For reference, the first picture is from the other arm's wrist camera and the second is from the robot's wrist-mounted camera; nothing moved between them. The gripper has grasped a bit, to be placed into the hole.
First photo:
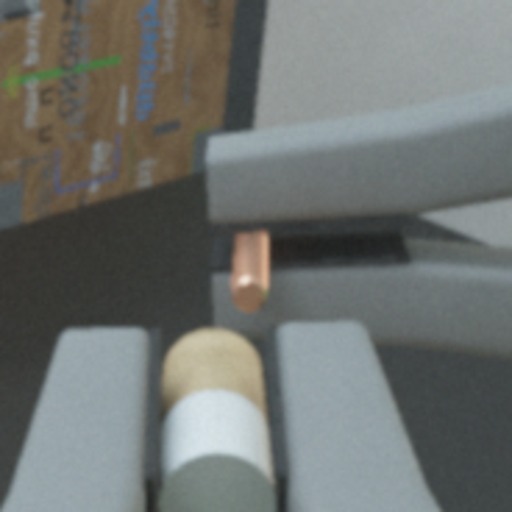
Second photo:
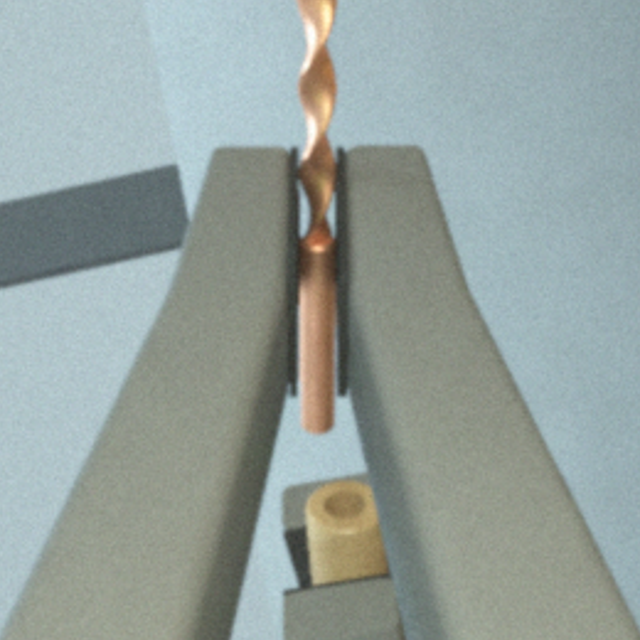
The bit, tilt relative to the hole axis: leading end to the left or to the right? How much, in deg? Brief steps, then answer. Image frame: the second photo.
Leading end at [318, 425]
30 mm back along its center line: [317, 159]
If it were straight, that would be at [294, 153]
The difference has a component of 22.8 px to the right
At about 11.67 px/mm, that's 22.8 / 11.67 = 2.0 mm
Its rear end leans asin(2.0 / 30) = 4° that way, so its leading end points to the left
=> Left, 4°
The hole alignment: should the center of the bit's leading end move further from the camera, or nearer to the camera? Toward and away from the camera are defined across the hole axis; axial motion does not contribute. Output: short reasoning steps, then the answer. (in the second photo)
The second photo: leading end at [318, 425], hole at [344, 504]
The first photo: leading end at [249, 295], hole at [212, 373]
Let g be the gap along the axis, d the offset away from the second photo's camera, and s the offset to the right in the second photo
s ≈ -2.0 mm
In the second photo it looks 7.7 mm out along the axis: 0.74 g + 0.67 d + 0.01 s = 7.7
In the first photo it looks 3.7 mm across the axis (right is positive): -1.0 d - 0.03 s = 3.7
Solving: g = 13.7 mm, d = -3.6 mm
=> Further
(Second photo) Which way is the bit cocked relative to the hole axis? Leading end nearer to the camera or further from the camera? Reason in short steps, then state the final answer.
Leading end at [318, 425]
30 mm back along its center line: [317, 159]
If it were straight, that would be at [294, 153]
The difference has a component of 7.0 px nearer to the camera
At about 5.32 px/mm, that's 7.0 / 5.32 = 1.3 mm
Its rear end leans asin(1.3 / 30) = 2° that way, so its leading end points further from the camera
=> Further
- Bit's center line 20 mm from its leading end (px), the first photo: [250, 241]
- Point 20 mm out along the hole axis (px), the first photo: [209, 293]
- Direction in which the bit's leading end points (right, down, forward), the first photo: [-0.06, 0.40, -0.91]
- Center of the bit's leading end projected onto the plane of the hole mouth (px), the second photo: [327, 529]
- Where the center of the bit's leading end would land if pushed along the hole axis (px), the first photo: [255, 350]
